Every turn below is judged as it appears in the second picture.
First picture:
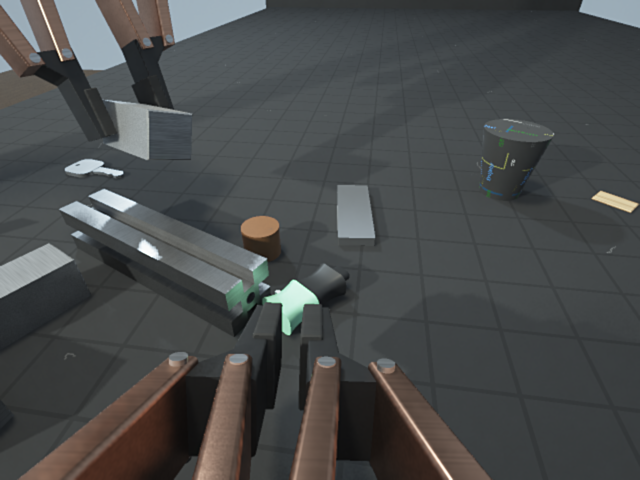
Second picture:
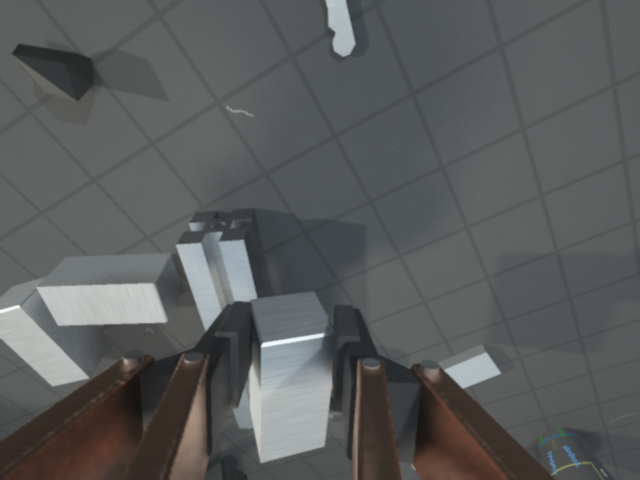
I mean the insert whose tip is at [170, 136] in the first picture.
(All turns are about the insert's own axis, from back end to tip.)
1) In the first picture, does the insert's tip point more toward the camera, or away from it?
toward
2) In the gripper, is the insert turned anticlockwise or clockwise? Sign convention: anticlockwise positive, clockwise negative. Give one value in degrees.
18.4
